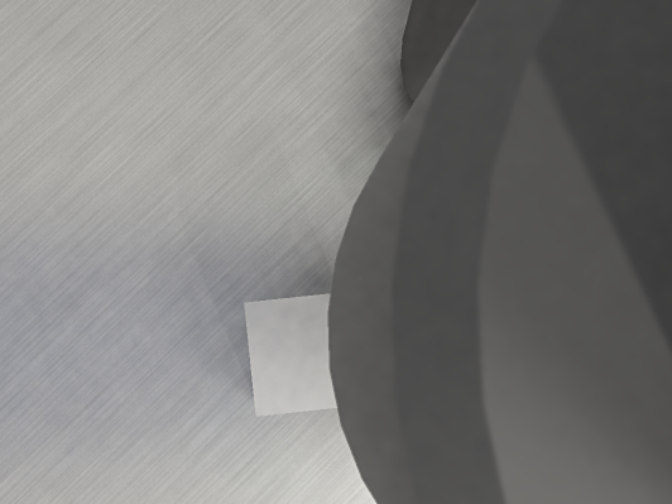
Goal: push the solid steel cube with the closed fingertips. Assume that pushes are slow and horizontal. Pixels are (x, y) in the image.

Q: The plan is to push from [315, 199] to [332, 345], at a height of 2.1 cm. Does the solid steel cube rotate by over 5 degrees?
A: Yes.
